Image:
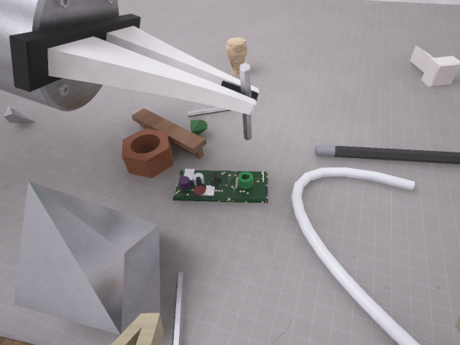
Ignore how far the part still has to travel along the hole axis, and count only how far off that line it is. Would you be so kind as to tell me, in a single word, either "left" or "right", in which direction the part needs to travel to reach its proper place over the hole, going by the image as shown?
left

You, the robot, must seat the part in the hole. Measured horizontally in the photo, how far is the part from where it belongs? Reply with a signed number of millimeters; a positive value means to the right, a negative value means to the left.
+2 mm

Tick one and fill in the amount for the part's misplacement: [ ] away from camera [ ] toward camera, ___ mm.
Toward camera, 6 mm

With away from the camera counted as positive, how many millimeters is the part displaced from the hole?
-6 mm

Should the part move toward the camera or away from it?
away

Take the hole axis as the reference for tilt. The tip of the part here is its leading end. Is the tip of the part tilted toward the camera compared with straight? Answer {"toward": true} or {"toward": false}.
{"toward": false}
